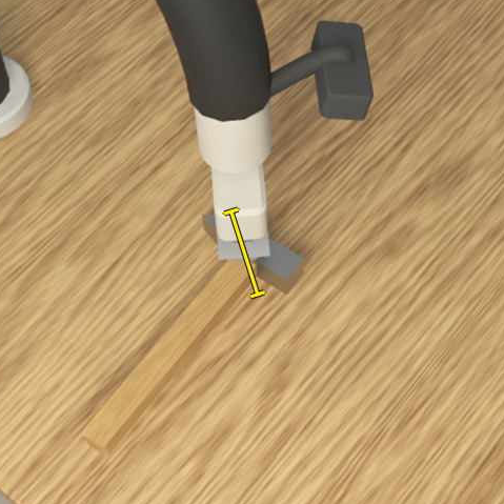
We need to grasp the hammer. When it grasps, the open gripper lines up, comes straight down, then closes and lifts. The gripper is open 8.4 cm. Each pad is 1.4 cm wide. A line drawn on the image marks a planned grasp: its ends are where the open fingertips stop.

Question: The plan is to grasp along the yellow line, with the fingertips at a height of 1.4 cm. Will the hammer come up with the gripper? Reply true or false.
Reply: false
